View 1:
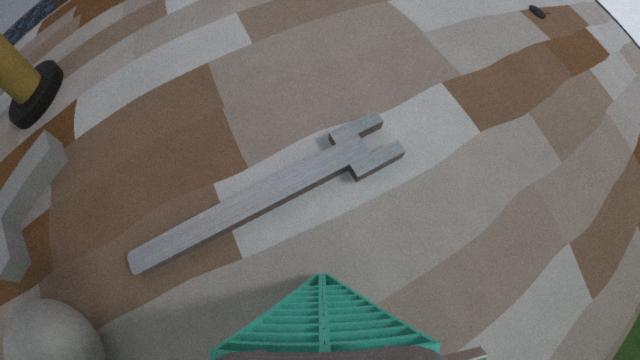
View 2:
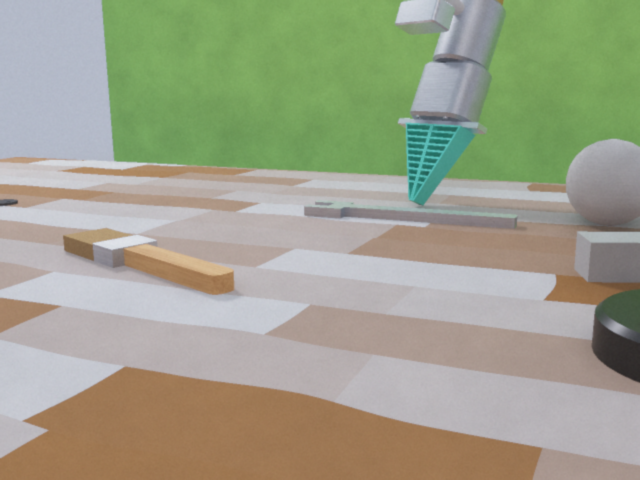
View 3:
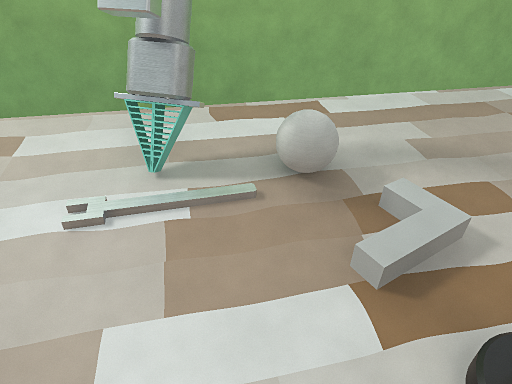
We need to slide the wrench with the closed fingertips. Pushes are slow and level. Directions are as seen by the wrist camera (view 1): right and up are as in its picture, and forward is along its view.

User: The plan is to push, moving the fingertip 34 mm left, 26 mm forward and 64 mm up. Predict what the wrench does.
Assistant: It slides, and turns counterclockwise by about 15° (seen from above).

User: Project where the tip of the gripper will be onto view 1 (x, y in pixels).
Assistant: (266, 170)

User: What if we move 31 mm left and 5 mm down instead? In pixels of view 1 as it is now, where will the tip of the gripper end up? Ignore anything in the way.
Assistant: (266, 294)

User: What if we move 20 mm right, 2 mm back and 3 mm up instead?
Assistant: (360, 282)

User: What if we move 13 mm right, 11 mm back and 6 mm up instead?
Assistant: (348, 284)
